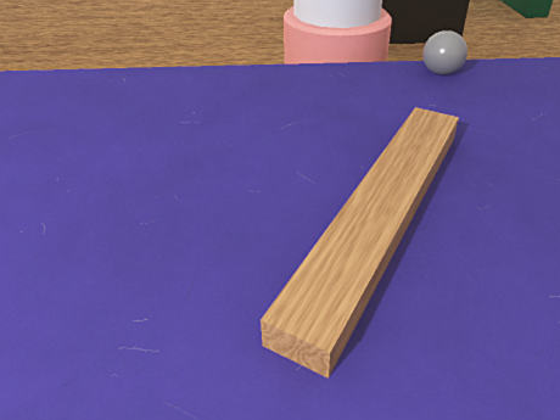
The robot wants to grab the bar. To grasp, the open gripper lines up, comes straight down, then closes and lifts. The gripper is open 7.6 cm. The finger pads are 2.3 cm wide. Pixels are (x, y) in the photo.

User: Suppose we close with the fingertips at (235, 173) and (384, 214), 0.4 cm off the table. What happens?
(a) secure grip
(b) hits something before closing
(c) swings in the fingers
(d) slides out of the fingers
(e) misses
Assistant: b
